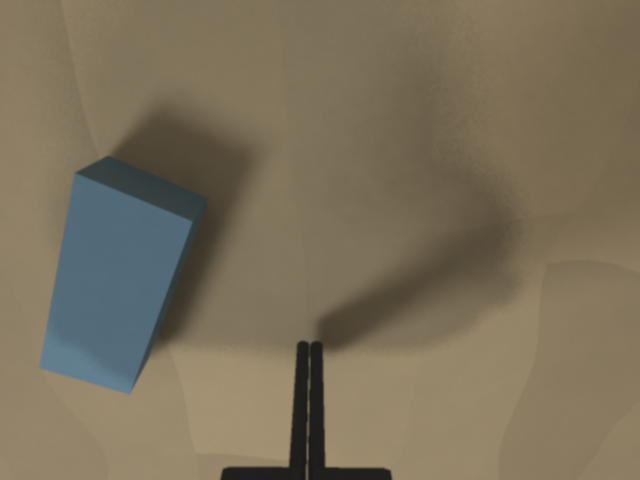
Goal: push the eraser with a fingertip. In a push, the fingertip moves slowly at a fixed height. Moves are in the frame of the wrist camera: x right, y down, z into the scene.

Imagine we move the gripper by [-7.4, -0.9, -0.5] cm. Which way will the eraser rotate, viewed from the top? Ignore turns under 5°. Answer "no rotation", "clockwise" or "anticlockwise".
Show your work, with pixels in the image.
The push goes from [309, 358] to [31, 332].
In the image, it goes mostly left.
The center of mass is at [119, 287]. Projected to the push's height, it's at [123, 283].
The push's line passes below the center of mass.
Pushing left, below the center of mass, turns it clockwise.
Answer: clockwise
